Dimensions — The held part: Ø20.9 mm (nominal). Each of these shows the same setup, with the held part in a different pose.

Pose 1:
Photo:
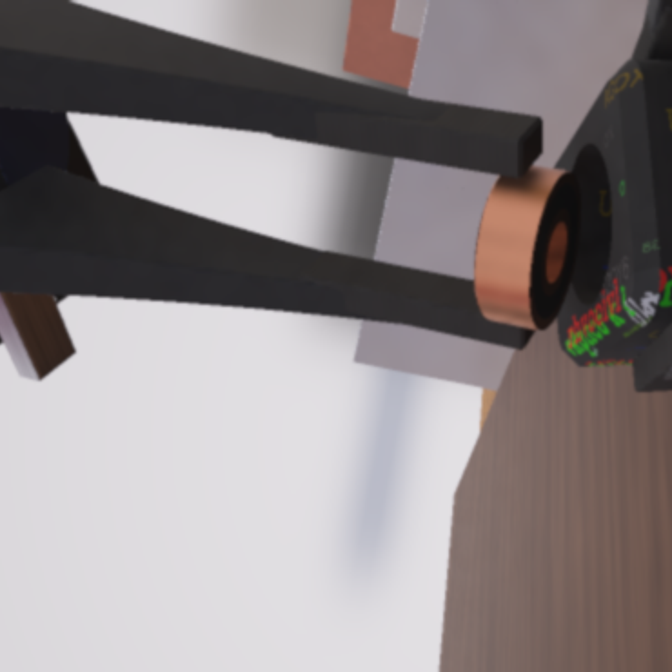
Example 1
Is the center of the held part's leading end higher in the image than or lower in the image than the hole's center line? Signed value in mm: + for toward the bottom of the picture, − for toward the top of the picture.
+3.5
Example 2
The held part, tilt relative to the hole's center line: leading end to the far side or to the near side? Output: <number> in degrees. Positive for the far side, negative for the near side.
-32
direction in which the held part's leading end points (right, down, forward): [0.94, 0.23, -0.25]

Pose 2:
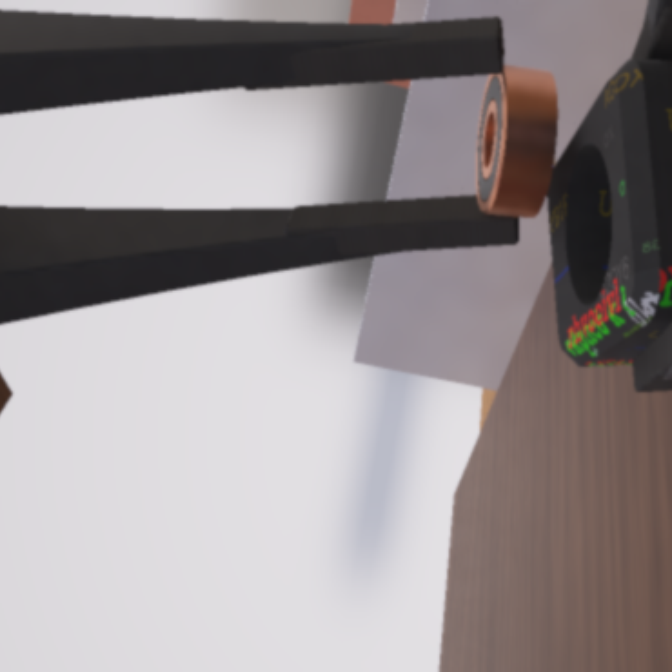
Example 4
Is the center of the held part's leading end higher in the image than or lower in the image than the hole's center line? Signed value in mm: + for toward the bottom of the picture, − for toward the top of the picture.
-10.9
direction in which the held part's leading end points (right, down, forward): [0.97, 0.03, 0.26]

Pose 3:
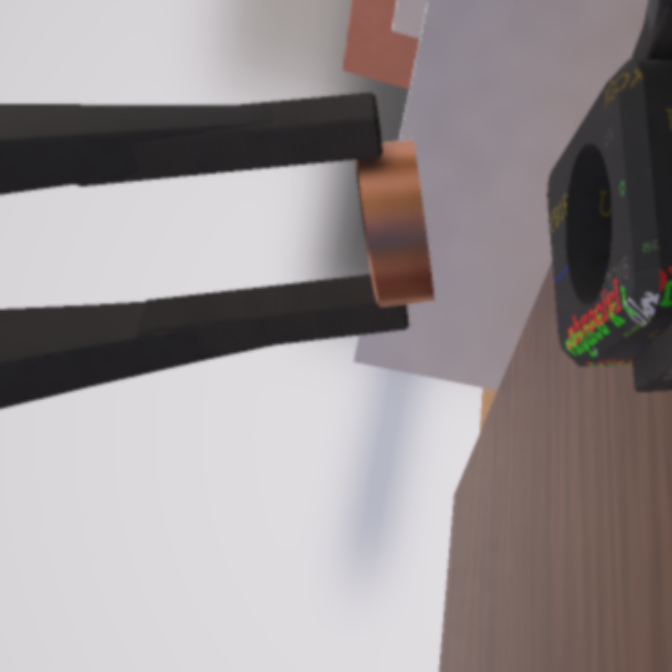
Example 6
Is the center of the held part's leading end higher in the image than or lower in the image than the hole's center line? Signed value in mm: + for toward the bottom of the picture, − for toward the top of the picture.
-0.5
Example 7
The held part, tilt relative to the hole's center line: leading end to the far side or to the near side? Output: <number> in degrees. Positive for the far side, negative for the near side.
-6
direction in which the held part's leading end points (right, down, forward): [0.98, -0.13, 0.11]

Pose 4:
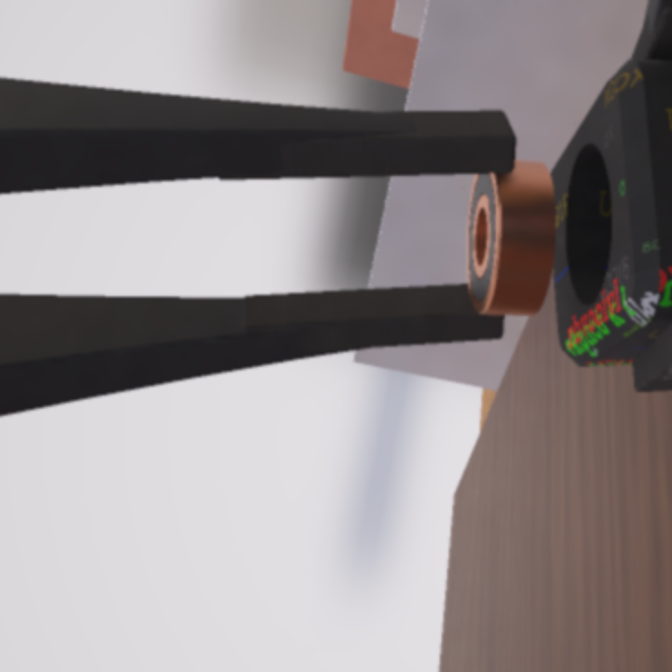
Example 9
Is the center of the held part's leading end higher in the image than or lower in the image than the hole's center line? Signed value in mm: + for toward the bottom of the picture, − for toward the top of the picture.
+1.9
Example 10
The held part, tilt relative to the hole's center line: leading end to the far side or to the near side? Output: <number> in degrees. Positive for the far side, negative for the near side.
+1
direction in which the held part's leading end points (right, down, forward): [0.96, 0.00, 0.28]

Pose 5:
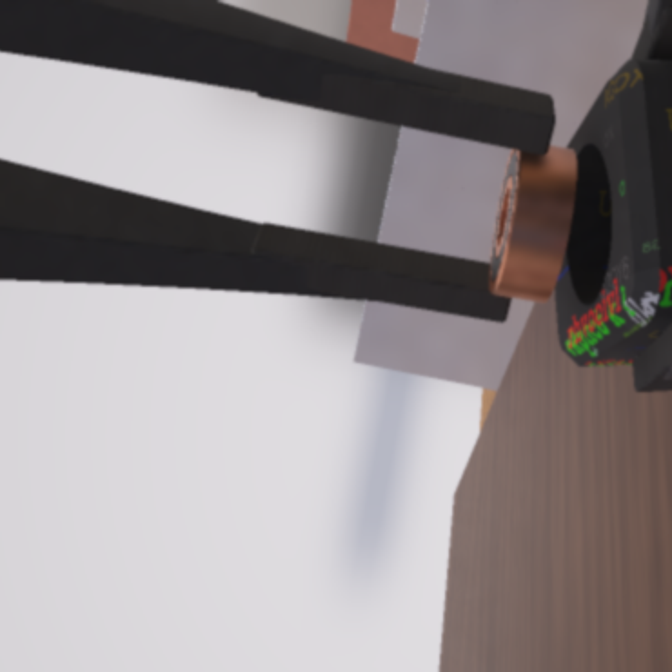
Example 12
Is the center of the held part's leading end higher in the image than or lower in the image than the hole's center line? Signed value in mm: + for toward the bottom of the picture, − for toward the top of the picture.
+0.2
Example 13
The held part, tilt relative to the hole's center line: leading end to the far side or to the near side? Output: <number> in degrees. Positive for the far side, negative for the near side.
-6
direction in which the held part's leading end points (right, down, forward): [0.97, 0.14, 0.18]

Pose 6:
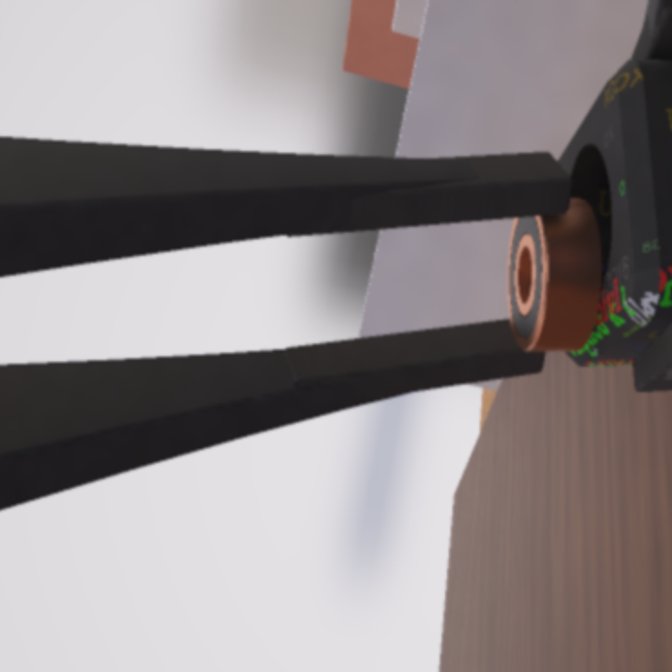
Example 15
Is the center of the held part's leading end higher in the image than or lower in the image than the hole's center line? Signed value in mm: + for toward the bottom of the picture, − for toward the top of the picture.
+6.9
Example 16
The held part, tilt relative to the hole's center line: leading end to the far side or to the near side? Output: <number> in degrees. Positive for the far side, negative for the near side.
+1
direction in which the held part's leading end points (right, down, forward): [0.96, -0.02, 0.27]

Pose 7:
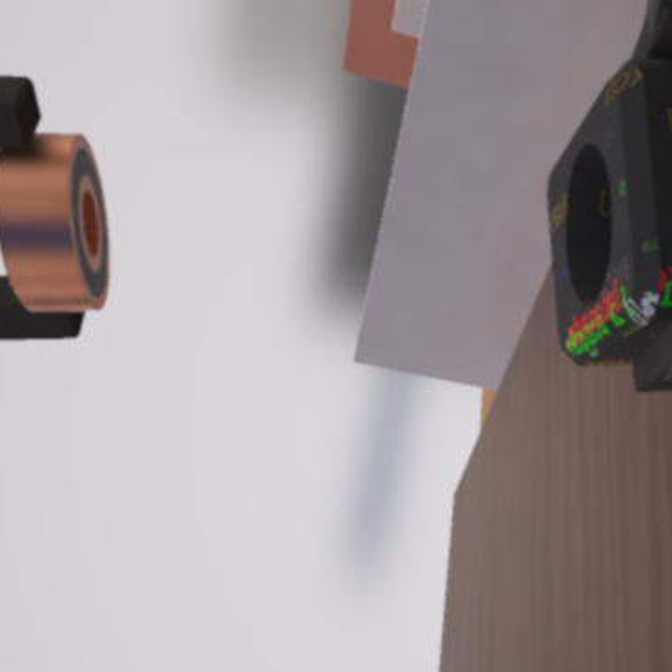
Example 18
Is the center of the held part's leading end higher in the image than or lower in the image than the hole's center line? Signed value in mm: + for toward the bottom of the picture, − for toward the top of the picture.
0.0
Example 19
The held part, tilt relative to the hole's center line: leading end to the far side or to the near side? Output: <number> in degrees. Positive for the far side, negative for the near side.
0
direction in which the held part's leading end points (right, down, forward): [0.97, -0.05, 0.24]
